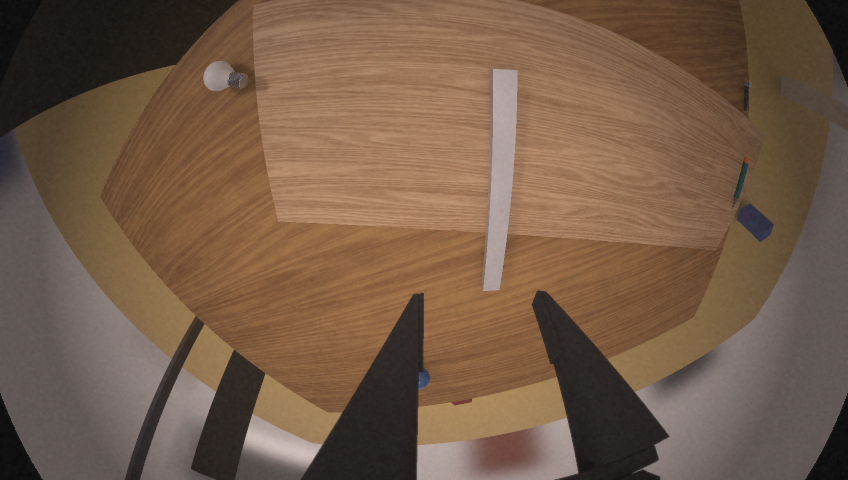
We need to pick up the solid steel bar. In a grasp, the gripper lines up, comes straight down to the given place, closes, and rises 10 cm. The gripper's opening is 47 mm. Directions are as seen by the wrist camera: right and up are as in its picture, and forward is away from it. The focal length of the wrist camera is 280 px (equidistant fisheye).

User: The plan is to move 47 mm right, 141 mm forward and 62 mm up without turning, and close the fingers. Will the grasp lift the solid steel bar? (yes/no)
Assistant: yes
